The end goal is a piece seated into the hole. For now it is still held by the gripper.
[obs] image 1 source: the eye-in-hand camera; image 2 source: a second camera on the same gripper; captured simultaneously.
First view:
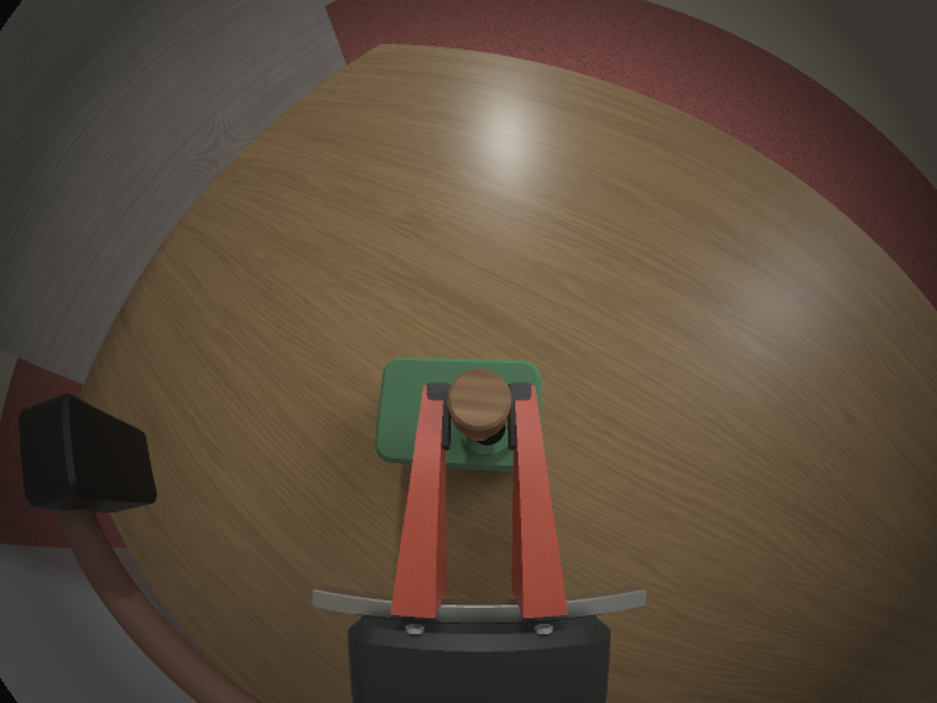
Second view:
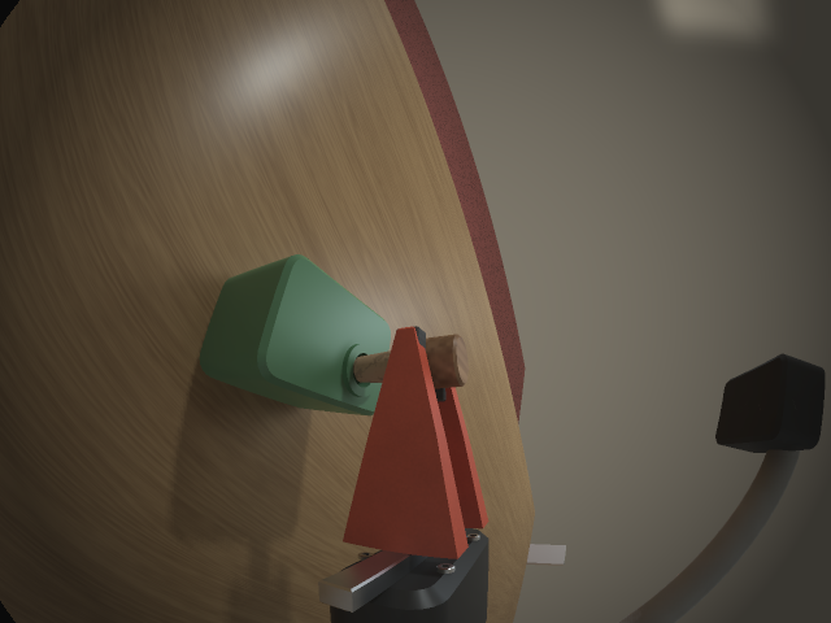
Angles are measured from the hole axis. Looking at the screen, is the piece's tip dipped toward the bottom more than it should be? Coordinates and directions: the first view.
Yes
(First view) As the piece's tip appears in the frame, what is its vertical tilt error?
Tip tilted down
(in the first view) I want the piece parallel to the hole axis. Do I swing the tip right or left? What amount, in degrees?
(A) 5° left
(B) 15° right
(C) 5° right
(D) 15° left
C
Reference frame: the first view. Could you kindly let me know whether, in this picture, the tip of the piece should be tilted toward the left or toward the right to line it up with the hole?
The tip should be tilted toward the right.
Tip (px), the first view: (479, 428)
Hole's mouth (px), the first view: (487, 427)
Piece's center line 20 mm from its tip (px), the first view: (479, 415)
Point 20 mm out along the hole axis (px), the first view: (483, 419)
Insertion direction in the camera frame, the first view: [0.08, 0.33, 0.94]
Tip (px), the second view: (360, 369)
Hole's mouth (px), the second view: (363, 370)
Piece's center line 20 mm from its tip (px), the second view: (407, 365)
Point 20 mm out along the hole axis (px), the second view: (407, 369)
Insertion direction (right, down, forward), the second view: [-0.90, 0.10, 0.43]
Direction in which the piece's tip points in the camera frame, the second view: [-0.94, 0.14, 0.32]
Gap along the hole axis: 1 mm
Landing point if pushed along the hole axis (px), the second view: (359, 369)
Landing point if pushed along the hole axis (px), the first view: (479, 428)
